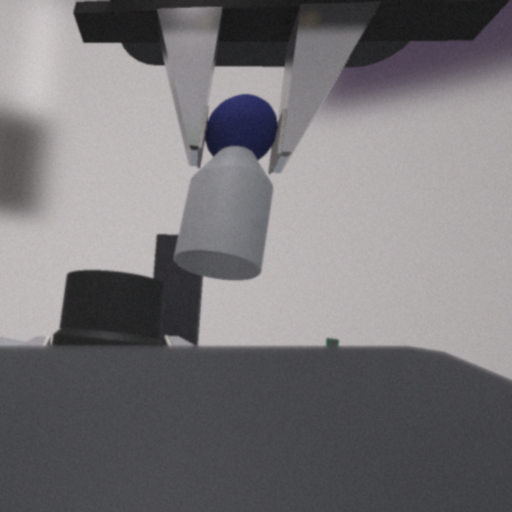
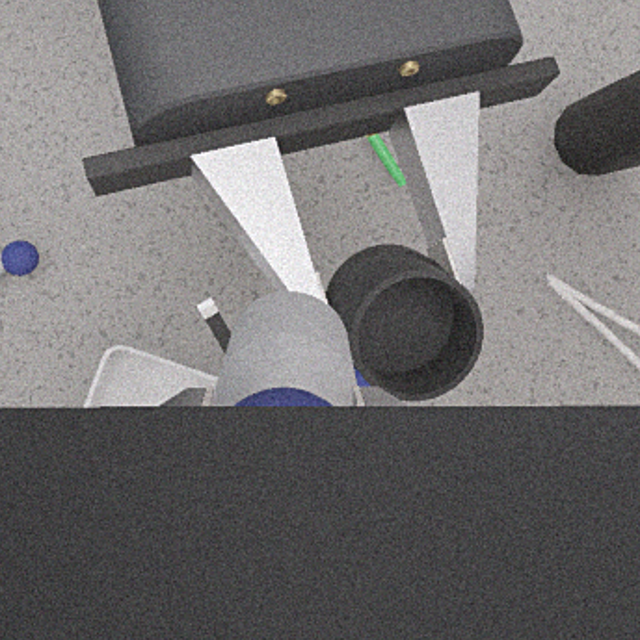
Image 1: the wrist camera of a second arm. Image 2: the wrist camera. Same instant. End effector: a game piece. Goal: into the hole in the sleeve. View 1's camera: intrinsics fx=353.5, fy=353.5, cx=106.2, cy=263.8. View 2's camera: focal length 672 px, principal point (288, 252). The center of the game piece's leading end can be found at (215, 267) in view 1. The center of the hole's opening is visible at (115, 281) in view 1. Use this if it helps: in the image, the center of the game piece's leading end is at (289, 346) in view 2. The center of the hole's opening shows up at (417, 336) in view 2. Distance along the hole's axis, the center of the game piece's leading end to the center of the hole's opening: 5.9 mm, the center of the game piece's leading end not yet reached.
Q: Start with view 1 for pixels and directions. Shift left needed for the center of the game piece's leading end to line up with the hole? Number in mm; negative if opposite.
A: +29
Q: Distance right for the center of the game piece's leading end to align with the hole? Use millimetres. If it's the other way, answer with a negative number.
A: -29
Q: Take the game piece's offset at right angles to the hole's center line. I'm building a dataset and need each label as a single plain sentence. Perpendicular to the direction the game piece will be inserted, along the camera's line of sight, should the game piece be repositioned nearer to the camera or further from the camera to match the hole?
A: It should be repositioned further from the camera.
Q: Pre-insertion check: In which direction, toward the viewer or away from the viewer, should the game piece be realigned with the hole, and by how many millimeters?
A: Away from the viewer, 3 mm
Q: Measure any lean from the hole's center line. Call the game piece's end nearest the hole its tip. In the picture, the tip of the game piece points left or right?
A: left
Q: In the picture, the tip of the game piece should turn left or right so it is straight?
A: right
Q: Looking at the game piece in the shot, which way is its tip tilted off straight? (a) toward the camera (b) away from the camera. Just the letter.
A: a
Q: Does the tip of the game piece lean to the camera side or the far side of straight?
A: It leans to the camera side, by 2.9°.
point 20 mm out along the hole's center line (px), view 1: (122, 219)
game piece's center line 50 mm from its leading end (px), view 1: (241, 122)
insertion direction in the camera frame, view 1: [-0.11, 0.97, -0.22]
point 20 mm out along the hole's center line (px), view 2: (449, 366)
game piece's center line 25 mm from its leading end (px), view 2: (286, 399)
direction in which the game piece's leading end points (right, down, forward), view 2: [0.02, -0.22, 0.97]
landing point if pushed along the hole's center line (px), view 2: (286, 338)
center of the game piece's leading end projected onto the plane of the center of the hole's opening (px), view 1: (214, 287)
